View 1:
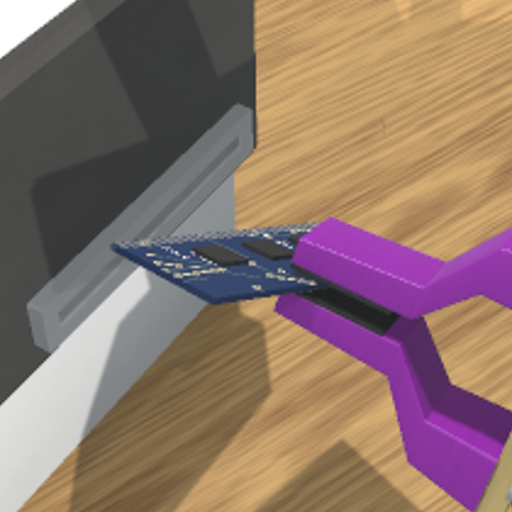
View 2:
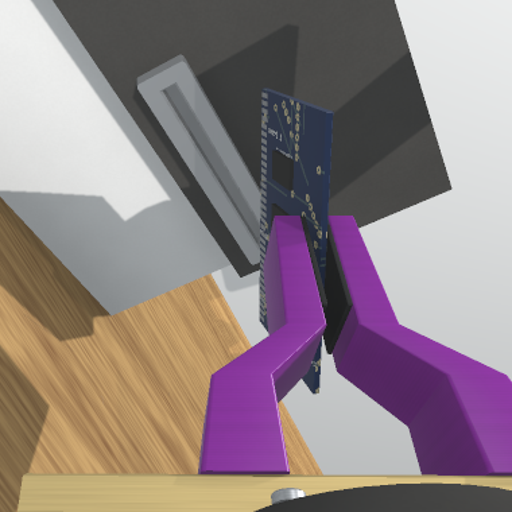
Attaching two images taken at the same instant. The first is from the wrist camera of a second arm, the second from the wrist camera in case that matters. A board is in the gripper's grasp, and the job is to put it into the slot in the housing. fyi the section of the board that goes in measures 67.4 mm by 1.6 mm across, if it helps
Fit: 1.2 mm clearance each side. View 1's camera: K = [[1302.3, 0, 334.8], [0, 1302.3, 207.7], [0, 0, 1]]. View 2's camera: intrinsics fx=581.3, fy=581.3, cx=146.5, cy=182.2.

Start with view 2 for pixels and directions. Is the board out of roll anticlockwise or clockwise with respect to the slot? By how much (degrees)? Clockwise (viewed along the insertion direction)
29 degrees clockwise
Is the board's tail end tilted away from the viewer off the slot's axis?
No
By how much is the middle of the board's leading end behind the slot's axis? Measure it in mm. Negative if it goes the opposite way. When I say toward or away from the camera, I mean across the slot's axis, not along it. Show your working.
View 2: leading end at (262,211), slot at (222,176)
View 1: leading end at (232,233), slot at (157,223)
Let g be the gap along the axis, d the offset away from view 2's camera, and s the offset to the right in view 2
s ≈ 8.2 mm
In view 2 it looks 12.1 mm out along the axis: 0.61 g + 0.79 d - 0.03 s = 12.1
In view 1 it looks 16.2 mm out along the axis: 0.89 g + 0.34 d - 0.31 s = 16.2
Solving: g = 21.4 mm, d = -0.9 mm
So: -0.9
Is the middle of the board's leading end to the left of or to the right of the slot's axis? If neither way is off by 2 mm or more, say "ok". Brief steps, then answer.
Leading end at (262,211), slot at (222,176)
Gap along the axis ≈ 21.4 mm
Pushed straight in, it lands at (247,166)
Its miss has a component of 27.0 px to the right
Scale that way ≈ 3.31 px/mm
Offset = 27.0 / 3.31 = 8.2 mm
So: Right
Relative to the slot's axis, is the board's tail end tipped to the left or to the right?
Right
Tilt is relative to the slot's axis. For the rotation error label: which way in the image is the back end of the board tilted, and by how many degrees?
Right, 14°
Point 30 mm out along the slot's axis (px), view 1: (262,274)
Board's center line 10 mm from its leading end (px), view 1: (261,247)
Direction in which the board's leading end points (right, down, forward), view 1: [-0.69, -0.29, 0.66]
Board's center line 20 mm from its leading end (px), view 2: (294,239)
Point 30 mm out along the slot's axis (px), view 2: (240,242)
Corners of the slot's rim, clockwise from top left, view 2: (162,91), (175,85), (271,245), (260,249)
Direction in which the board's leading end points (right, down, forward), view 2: [-0.19, -0.29, 0.94]
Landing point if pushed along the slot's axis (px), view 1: (157,197)
